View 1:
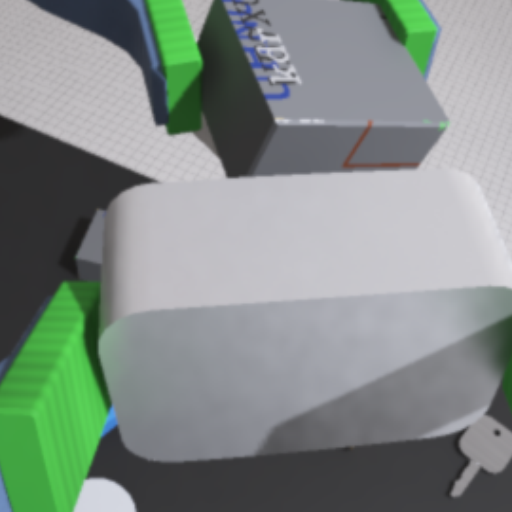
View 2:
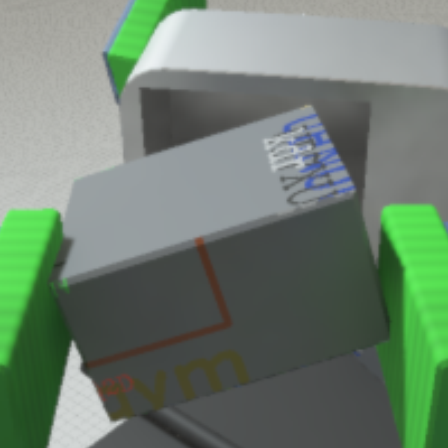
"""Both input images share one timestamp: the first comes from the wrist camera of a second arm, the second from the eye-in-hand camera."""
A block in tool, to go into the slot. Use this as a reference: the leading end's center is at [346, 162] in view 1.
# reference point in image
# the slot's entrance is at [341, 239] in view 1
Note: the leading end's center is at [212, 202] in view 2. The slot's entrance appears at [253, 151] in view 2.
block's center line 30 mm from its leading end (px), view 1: [288, 43]
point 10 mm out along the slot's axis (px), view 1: [331, 195]
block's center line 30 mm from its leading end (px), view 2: [224, 303]
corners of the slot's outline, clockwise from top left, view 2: [139, 87], [371, 102], [362, 213], [147, 196]
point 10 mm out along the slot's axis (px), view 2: [244, 186]
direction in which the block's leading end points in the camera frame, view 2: [-0.09, -0.39, 0.92]
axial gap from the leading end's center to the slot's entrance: 16.7 mm
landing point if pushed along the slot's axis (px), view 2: [231, 142]
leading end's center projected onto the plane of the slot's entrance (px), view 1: [365, 230]
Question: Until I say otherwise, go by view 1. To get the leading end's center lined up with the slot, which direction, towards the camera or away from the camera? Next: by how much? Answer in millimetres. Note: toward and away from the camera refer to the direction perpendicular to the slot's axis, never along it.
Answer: away, 0.5 mm
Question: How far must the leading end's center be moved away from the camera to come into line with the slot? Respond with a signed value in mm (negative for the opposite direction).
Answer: +0.5
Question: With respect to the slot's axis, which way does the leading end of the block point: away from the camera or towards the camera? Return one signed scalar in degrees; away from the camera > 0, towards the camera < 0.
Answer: +16
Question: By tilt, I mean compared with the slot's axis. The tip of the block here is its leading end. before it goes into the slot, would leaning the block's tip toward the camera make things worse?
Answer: no
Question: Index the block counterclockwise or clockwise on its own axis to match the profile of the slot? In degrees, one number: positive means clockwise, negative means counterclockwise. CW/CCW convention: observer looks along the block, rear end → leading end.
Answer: +17
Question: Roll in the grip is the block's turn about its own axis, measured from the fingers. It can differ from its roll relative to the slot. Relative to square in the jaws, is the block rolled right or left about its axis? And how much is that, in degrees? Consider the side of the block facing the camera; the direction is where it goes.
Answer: right, 17°
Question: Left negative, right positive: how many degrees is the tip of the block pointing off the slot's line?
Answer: 9°
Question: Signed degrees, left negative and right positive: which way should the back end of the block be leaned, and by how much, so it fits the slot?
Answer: +9°
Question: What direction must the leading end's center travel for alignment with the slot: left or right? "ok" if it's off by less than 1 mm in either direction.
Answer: left
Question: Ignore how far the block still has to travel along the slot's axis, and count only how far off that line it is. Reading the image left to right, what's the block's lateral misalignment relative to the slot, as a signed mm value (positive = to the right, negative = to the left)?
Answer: +3.8 mm
